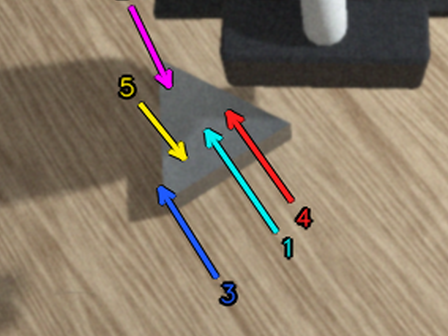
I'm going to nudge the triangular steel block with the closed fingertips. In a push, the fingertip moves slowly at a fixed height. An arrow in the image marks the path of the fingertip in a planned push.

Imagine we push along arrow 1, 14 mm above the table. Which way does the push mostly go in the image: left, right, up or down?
up

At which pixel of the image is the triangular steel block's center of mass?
[206, 132]

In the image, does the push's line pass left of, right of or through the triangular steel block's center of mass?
Through it

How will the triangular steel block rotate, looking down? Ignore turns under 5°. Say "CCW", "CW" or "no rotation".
no rotation
